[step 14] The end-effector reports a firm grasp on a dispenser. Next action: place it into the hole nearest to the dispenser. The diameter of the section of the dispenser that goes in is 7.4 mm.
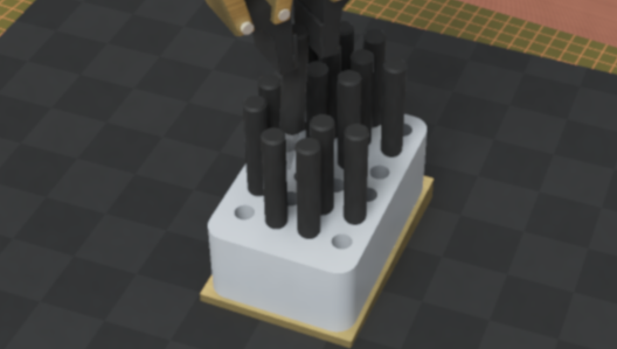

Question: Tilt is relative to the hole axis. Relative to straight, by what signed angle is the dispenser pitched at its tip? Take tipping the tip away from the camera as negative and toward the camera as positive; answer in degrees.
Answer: +2.0°
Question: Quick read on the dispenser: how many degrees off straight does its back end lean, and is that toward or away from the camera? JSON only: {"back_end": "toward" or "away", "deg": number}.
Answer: {"back_end": "away", "deg": 2.0}
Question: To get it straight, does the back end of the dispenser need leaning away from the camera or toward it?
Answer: Toward the camera
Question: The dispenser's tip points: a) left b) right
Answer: a
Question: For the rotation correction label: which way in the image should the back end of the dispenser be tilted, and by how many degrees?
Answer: Left, 3.3°
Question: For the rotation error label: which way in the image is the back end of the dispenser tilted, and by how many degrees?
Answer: Right, 3.3°
